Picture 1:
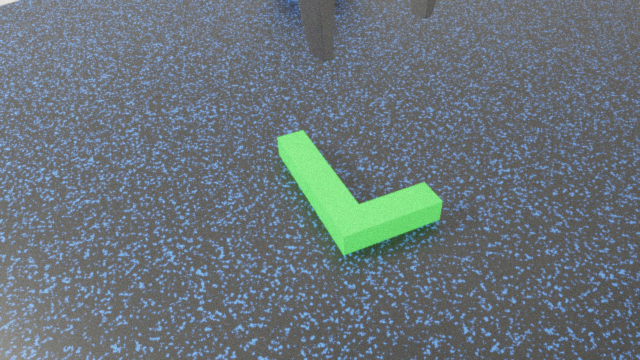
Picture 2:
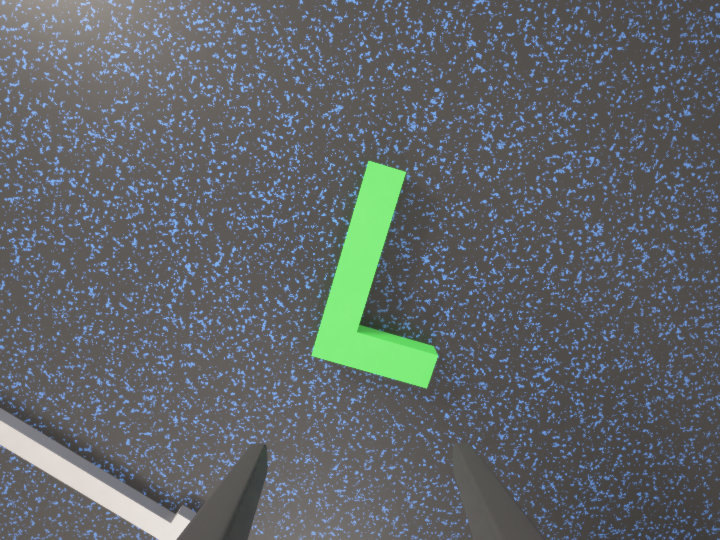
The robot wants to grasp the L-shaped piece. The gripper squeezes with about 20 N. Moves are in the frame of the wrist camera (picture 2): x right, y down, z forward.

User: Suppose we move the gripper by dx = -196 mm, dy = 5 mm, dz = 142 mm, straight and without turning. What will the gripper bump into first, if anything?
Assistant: The table
